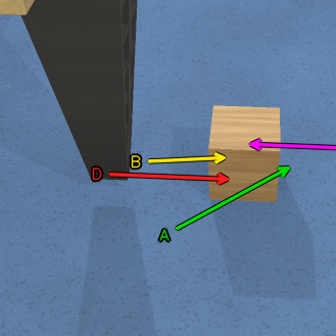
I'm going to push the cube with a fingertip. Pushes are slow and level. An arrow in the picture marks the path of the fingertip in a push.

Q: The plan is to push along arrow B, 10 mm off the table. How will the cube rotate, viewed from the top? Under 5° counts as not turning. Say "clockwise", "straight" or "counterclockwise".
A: straight
